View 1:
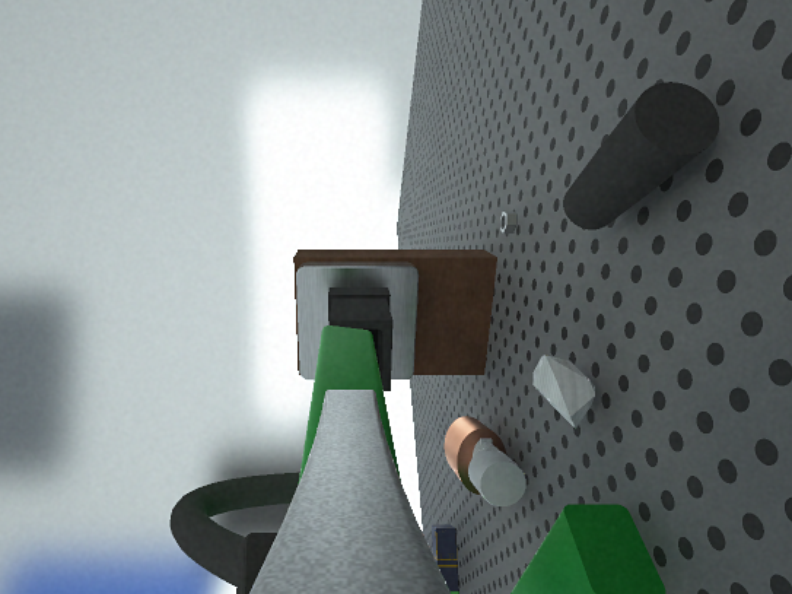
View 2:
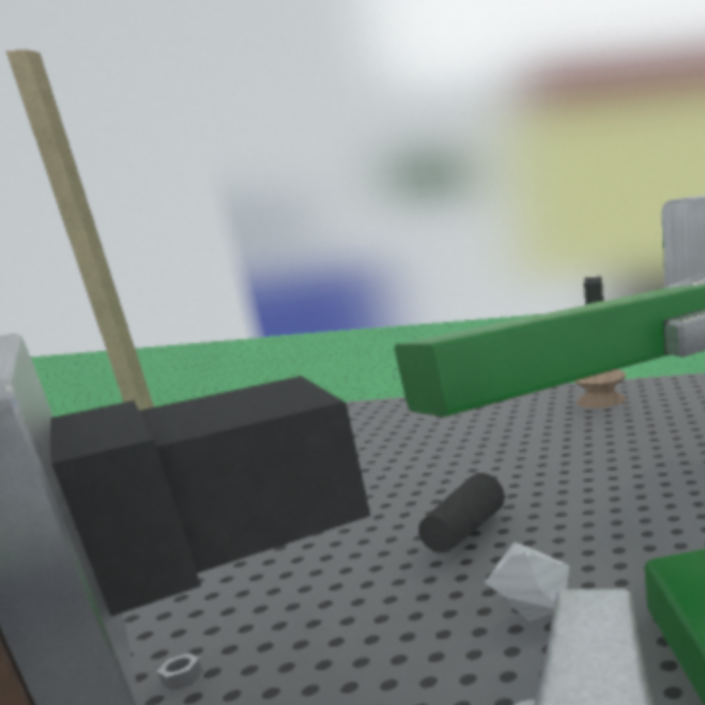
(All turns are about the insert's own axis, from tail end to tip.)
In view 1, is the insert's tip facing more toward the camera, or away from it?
Away

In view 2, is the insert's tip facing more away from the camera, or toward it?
Toward

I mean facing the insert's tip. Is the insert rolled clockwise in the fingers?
No
